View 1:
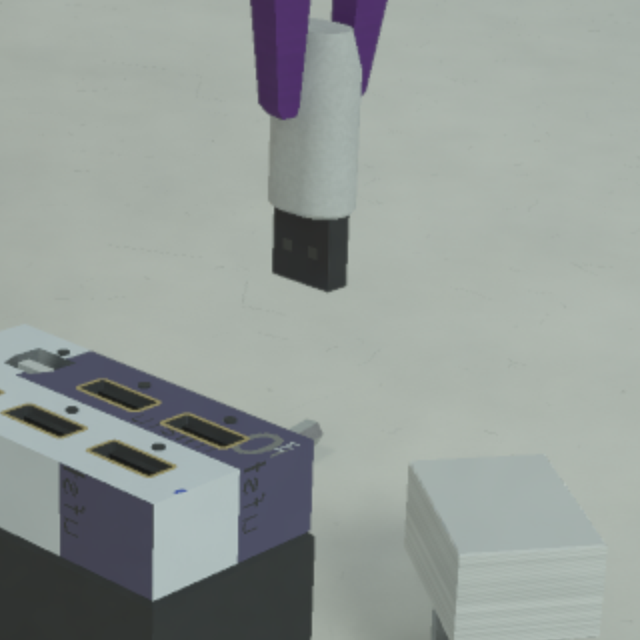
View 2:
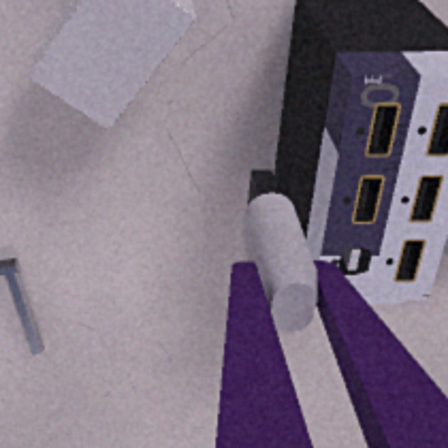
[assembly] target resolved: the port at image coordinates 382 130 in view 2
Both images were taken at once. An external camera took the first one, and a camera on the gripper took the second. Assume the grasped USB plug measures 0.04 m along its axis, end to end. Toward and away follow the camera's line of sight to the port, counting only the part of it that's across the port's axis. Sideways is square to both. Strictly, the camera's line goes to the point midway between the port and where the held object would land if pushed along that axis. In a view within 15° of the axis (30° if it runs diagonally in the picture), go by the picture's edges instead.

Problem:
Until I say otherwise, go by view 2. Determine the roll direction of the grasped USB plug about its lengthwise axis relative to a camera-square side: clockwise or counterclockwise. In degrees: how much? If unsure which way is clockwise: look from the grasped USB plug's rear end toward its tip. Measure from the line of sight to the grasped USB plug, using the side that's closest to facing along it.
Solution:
20 degrees clockwise
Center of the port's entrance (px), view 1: (204, 430)
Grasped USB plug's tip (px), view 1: (308, 280)
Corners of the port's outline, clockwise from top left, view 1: (163, 423), (187, 414), (246, 438), (222, 448)
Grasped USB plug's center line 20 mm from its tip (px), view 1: (313, 156)
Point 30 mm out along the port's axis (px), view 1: (208, 234)
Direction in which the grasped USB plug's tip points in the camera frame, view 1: [-0.08, 0.93, 0.35]
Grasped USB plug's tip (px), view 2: (258, 193)
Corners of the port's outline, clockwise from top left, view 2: (377, 105), (398, 105), (387, 154), (367, 154)
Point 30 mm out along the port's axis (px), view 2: (425, 197)
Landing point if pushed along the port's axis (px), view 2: (249, 162)
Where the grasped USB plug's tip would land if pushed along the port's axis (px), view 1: (305, 364)
